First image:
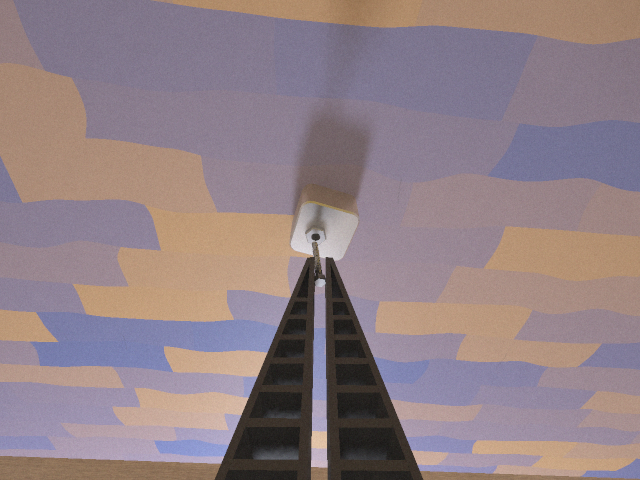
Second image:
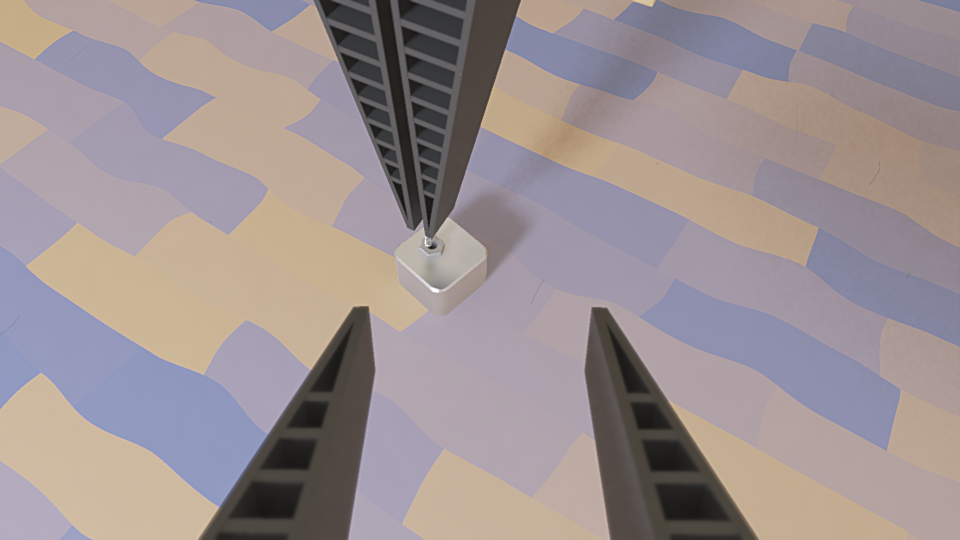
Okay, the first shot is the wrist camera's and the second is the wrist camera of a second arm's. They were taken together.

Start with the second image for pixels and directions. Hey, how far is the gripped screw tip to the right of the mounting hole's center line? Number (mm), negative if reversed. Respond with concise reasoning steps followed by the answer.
Leading end at (428, 243), mounting hole at (432, 245)
Gap along the axis ≈ 3.0 mm
Pushed straight in, it lands at (428, 247)
Its miss has a component of 3.7 px to the left
Scale that way ≈ 2.58 px/mm
Offset = 3.7 / 2.58 = 1.4 mm
So: -1.4
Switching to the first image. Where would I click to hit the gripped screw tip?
(314, 243)
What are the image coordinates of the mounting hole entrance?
(315, 237)
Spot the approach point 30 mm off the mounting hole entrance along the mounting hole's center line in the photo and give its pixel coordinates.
(314, 279)
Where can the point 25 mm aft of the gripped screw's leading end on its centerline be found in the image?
(319, 280)
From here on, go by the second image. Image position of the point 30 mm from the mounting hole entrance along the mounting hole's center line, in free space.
(429, 195)
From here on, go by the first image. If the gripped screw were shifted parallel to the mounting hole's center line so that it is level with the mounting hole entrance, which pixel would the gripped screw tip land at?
(314, 240)
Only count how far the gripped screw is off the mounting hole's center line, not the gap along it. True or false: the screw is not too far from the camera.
False
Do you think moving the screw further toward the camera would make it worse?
No
